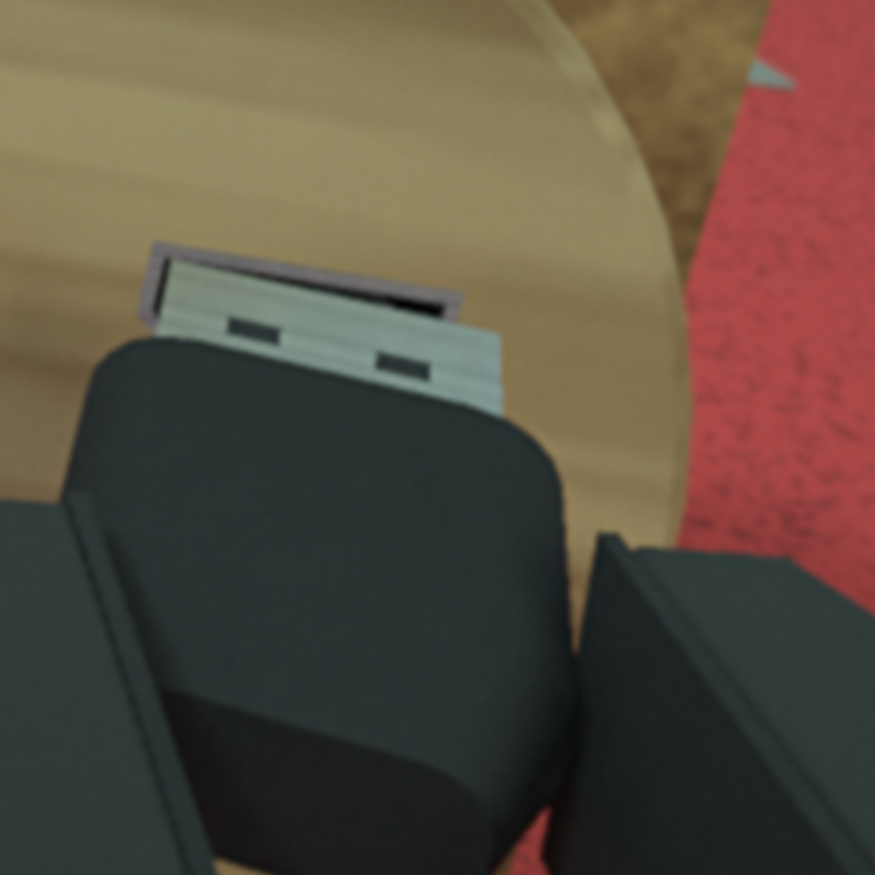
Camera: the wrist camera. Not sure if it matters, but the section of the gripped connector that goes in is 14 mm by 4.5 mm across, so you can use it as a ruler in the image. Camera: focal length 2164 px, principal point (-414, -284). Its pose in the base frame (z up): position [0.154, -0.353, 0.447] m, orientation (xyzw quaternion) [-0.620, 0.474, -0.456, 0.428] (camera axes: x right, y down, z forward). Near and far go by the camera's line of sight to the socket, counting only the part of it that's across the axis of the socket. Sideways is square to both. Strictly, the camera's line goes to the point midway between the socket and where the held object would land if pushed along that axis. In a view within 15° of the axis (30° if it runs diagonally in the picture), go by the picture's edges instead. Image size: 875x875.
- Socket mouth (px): (294, 323)
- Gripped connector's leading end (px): (324, 334)
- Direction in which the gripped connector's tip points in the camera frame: [0.35, -0.33, 0.88]
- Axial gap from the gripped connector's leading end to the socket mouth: 11 mm
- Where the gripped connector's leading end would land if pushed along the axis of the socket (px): (259, 226)
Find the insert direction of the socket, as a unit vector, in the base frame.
[0.99, 0.10, 0.00]
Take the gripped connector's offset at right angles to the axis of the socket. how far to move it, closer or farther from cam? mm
farther, 6 mm
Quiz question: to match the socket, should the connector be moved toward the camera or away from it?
Away from it
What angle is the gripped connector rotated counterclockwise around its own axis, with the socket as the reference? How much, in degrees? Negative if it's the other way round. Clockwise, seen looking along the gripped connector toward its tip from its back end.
6
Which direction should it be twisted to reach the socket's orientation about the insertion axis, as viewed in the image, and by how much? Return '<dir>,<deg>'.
clockwise,6
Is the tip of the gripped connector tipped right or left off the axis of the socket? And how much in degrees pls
Right, 20°
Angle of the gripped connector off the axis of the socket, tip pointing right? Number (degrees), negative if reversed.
20
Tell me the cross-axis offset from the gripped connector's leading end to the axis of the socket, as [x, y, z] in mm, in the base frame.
[0.3, -2.9, -4.9]
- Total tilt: 20°
